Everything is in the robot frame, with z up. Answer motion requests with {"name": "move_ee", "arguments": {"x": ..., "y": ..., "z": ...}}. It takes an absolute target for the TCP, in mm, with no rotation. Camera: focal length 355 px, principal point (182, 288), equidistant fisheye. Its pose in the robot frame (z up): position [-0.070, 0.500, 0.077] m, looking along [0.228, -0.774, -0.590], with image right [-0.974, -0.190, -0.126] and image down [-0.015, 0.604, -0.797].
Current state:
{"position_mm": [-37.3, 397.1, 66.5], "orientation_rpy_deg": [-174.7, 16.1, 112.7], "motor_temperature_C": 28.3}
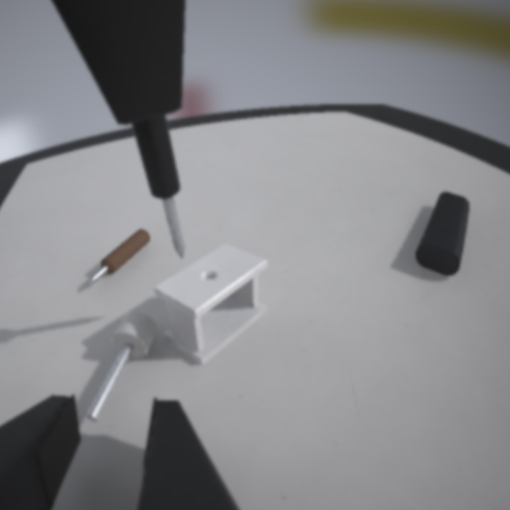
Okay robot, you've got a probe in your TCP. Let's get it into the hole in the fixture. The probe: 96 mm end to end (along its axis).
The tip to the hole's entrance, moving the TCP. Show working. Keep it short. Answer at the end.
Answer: Now at [-37.3, 397.1, 66.5]
Move by [-12.5, 9.8, -1.8]
x: -37.3 - 12.5 = -49.8
y: 397.1 + 9.8 = 406.9
z: 66.5 - 1.8 = 64.7
Answer: {"name": "move_ee", "arguments": {"x": -49.8, "y": 406.9, "z": 64.7}}
